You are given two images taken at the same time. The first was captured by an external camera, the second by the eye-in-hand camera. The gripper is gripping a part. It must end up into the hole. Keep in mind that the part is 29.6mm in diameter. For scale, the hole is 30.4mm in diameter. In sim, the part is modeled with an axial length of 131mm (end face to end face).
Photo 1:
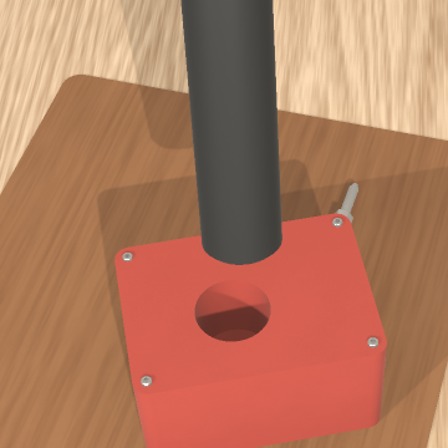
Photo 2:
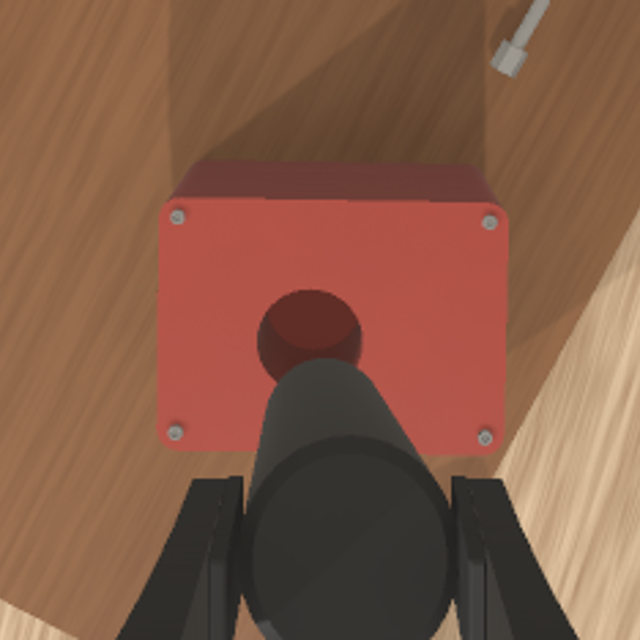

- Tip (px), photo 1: [242, 244]
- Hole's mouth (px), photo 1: [232, 310]
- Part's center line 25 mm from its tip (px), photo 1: [238, 186]
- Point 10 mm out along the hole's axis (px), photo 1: [231, 295]
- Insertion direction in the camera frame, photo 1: [0.05, 0.61, 0.79]
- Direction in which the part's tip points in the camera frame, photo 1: [0.06, 0.81, 0.58]
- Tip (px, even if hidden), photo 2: [324, 420]
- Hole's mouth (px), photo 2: [309, 341]
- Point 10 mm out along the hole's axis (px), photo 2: [308, 354]
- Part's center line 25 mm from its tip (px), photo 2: [327, 436]
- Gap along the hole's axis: 43.9 mm
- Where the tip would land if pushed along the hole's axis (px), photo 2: [328, 354]
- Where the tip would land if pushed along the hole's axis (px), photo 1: [247, 314]

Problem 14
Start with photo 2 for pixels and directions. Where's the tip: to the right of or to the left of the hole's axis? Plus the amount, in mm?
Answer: 5.4 mm right

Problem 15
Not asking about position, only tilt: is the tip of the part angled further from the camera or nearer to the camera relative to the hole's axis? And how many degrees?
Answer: 17° further

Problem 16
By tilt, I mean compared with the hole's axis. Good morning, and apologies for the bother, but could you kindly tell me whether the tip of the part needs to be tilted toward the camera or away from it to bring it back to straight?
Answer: Toward

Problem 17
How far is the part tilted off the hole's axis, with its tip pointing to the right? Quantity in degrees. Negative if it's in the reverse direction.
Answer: -1

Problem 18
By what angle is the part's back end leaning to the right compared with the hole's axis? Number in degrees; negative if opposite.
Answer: 1

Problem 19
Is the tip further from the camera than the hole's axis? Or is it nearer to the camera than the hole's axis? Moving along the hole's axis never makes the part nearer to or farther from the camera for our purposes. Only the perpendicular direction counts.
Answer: Further

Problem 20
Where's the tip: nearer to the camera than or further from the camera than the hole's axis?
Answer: Further
